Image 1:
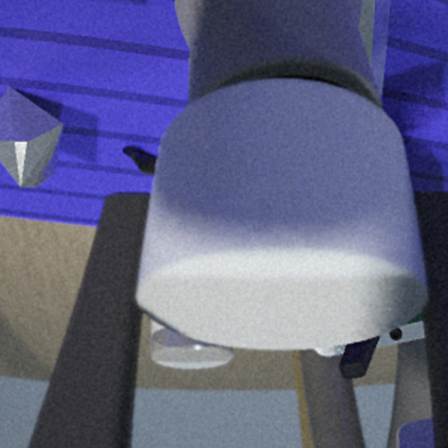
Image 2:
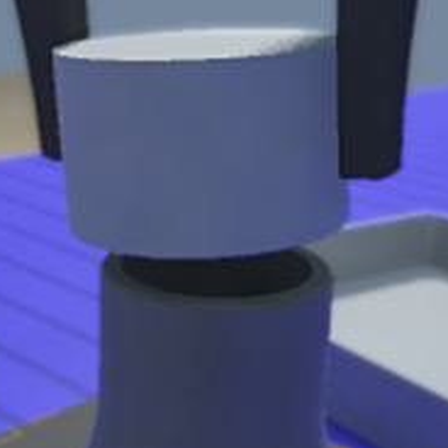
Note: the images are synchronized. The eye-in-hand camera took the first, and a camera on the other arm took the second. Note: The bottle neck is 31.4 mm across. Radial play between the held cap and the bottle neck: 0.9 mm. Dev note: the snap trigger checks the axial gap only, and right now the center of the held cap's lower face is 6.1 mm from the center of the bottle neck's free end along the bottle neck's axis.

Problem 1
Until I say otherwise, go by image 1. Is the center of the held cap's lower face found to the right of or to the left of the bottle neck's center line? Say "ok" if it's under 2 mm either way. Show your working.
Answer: Leading end at (281, 166), bottle neck at (286, 133)
Gap along the axis ≈ 6.1 mm
Pushed straight on, it lands at (278, 135)
Its miss has a component of 8.1 px to the left
Scale that way ≈ 6.36 px/mm
Offset = 8.1 / 6.36 = 1.3 mm
Final answer: ok
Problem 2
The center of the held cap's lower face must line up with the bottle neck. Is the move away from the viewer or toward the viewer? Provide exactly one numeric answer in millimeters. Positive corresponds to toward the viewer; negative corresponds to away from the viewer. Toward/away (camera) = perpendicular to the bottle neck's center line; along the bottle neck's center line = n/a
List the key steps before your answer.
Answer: Image 1: leading end at (281, 166), bottle neck at (286, 133)
Image 2: leading end at (209, 219), bottle neck at (217, 264)
Let g be the gap along the axis, d the offset away from image 1's camera, and s the offset to the right in image 1
s ≈ -1.3 mm
In image 1 it looks 4.7 mm out along the axis: 0.77 g + 0.64 d + 0.01 s = 4.7
In image 2 it looks 5.9 mm out along the axis: 0.95 g - 0.3 d - 0.12 s = 5.9
Solving: g = 6.1 mm, d = 0.1 mm
Final answer: 0.1
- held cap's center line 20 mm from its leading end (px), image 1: (282, 290)
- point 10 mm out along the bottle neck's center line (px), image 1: (293, 186)
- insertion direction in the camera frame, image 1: [-0.09, -0.82, 0.57]
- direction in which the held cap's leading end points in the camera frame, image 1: [0.00, -0.82, 0.57]
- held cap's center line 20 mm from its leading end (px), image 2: (202, 66)
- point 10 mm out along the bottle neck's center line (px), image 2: (220, 192)
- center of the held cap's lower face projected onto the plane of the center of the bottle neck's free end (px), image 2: (208, 263)
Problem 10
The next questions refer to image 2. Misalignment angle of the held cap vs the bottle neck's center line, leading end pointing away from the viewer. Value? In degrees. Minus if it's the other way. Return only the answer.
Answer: -2
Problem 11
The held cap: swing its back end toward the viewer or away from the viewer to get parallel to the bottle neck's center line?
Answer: toward
